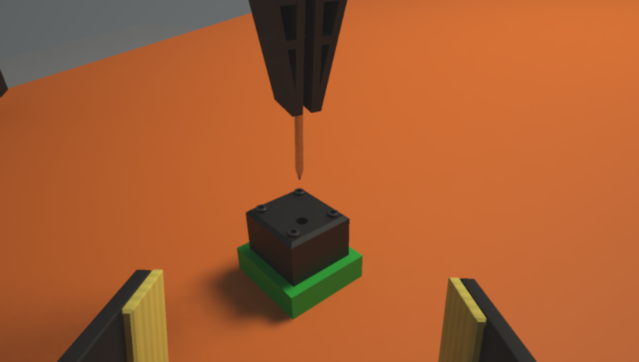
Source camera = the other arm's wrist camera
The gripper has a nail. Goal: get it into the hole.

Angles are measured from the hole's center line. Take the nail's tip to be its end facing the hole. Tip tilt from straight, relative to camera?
4° away from the camera.
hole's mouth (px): (301, 220)
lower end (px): (299, 179)
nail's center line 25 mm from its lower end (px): (298, 127)
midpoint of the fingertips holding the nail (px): (297, 105)
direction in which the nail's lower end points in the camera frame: [-0.01, 0.82, 0.57]
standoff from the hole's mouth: 21.6 mm
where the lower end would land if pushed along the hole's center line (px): (301, 221)
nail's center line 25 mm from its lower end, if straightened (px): (297, 125)
